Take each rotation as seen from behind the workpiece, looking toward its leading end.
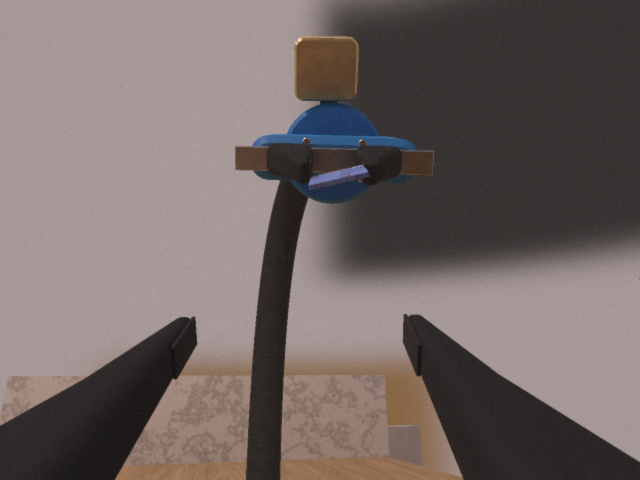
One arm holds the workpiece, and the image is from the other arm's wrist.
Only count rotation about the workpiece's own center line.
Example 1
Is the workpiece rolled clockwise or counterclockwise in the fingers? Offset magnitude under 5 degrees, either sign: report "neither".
Clockwise
